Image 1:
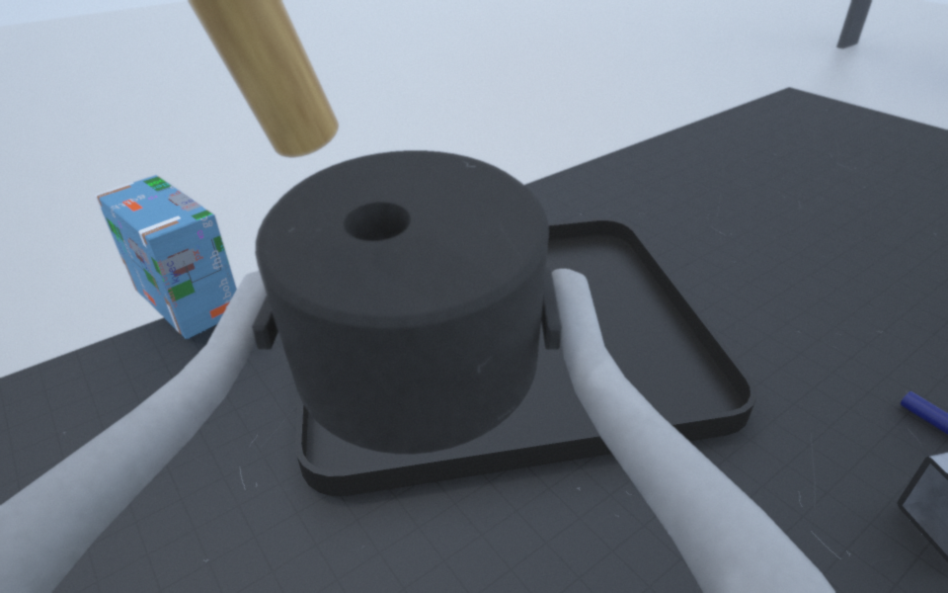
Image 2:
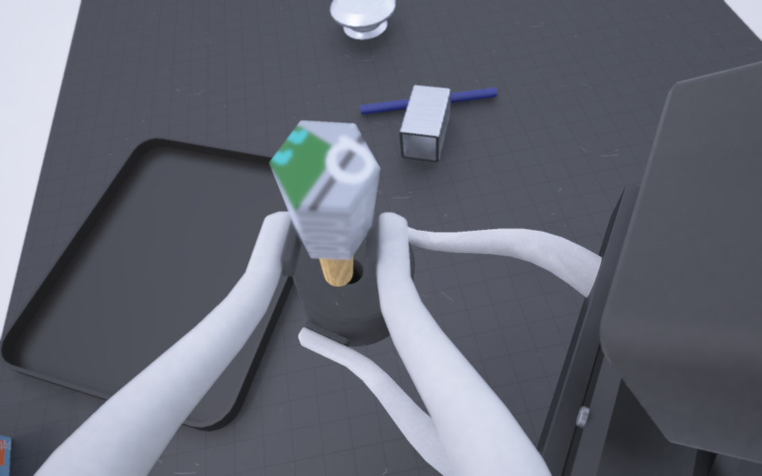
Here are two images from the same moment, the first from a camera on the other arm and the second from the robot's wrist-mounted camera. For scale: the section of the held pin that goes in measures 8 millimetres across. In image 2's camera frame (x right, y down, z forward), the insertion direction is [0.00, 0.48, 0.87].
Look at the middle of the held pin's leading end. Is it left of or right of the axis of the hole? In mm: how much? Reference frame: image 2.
Left, 3 mm

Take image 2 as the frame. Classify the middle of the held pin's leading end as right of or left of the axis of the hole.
Left

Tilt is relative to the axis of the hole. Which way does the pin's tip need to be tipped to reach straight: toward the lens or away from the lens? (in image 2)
Toward the lens, by 14.9°.

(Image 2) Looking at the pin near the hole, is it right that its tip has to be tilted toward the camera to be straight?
Yes

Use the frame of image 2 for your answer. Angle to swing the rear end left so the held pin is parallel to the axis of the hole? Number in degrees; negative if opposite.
0.9

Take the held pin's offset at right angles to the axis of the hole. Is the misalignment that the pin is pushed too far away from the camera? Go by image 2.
No

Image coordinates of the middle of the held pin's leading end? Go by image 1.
[305, 134]

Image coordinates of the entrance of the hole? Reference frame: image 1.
[377, 220]

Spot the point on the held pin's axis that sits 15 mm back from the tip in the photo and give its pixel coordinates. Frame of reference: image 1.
[240, 9]

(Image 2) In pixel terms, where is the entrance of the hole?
[349, 271]

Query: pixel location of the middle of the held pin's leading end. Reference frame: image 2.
[338, 272]

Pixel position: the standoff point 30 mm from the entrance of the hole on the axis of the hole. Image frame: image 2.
[342, 220]

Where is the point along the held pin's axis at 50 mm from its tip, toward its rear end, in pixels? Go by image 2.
[331, 221]

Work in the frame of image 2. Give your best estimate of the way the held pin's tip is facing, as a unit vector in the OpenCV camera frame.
[-0.06, 0.25, 0.97]

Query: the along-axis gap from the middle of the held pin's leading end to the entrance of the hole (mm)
13 mm

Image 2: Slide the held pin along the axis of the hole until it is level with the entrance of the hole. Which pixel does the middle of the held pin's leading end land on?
[341, 290]

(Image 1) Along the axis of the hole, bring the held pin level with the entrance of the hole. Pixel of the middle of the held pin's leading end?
[325, 225]

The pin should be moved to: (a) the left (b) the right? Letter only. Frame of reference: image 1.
b

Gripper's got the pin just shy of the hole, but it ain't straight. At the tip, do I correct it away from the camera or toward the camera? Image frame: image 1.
Toward

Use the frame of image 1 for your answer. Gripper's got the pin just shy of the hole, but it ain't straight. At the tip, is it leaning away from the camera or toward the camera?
Away
